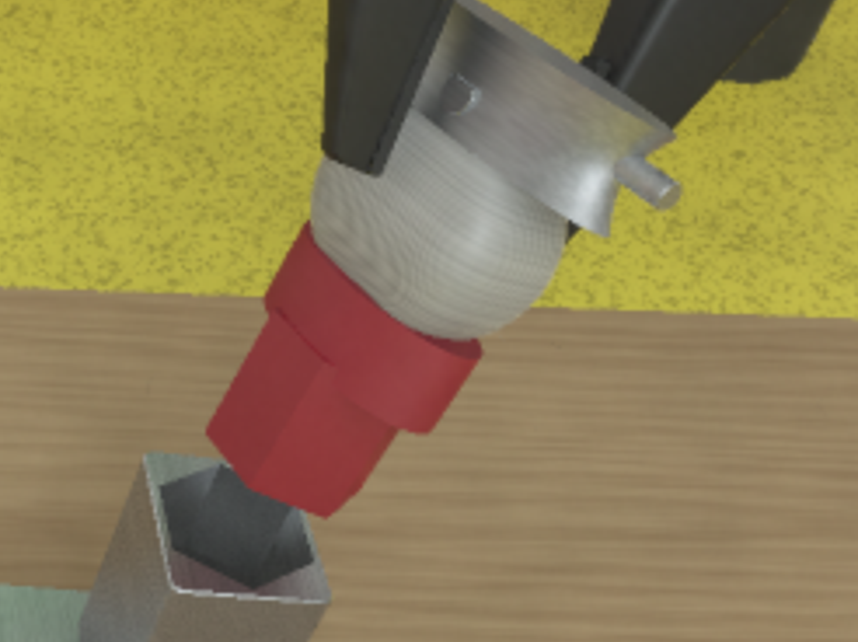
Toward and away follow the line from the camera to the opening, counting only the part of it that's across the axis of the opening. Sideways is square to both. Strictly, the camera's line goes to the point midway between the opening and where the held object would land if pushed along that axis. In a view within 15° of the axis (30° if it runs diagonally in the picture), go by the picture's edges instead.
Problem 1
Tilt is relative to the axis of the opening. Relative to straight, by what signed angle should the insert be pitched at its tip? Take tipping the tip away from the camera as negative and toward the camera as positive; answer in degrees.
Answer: -13°
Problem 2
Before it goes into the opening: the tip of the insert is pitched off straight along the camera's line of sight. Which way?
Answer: Toward the lens
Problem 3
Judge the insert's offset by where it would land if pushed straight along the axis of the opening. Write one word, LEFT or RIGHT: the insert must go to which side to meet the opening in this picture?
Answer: LEFT
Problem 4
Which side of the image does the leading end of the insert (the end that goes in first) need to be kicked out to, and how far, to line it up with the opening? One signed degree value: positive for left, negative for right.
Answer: -5°
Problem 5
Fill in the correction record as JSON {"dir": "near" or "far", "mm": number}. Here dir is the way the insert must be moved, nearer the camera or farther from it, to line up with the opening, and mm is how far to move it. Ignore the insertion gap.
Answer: {"dir": "near", "mm": 4.0}
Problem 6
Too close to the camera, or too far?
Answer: Too far.
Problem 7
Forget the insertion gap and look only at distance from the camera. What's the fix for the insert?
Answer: Move it toward the camera.
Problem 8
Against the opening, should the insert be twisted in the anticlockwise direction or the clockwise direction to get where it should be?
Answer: clockwise
